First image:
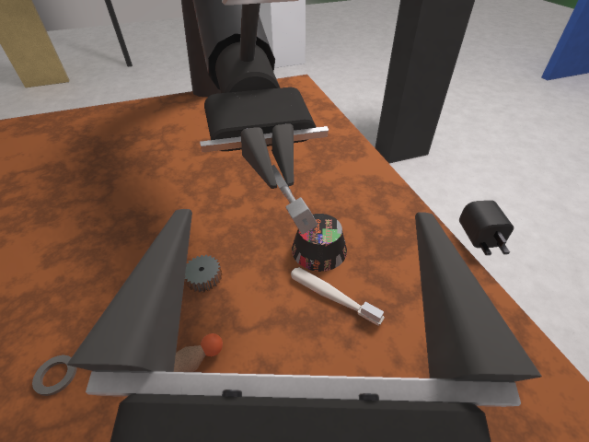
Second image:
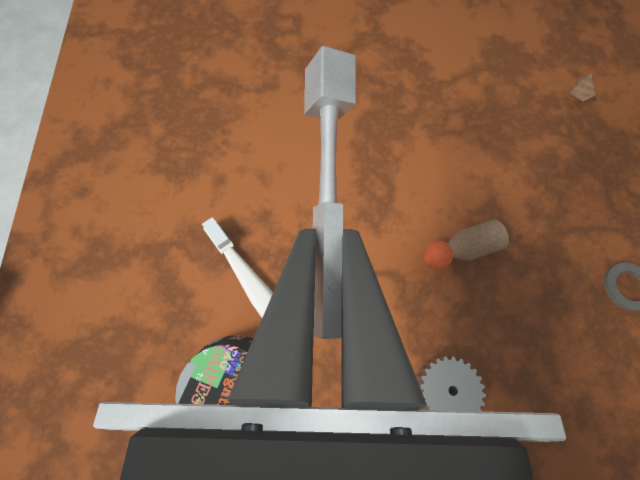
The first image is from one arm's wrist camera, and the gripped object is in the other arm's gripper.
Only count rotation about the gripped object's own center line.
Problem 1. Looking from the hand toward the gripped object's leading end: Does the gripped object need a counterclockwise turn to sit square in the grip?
yes
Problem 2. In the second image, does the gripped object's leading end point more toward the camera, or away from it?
away
